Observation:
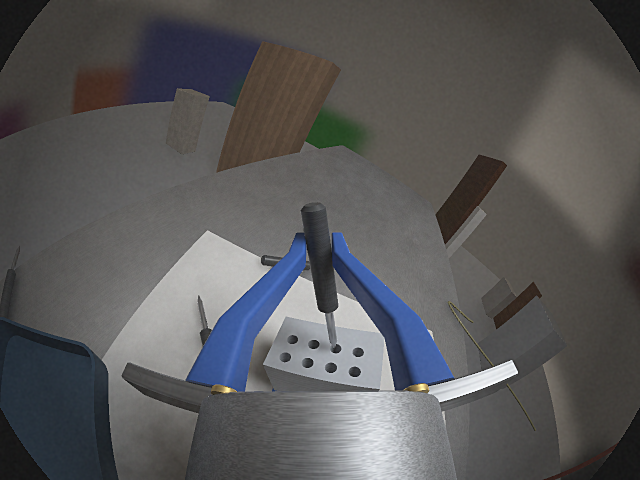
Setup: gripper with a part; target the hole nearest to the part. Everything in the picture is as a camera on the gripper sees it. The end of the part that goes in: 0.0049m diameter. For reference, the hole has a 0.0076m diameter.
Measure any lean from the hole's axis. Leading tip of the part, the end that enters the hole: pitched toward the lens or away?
Toward the lens
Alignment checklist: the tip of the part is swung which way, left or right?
right
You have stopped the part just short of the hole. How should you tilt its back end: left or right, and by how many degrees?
Right, 8.7°
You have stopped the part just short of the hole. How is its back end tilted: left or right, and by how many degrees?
Left, 8.7°
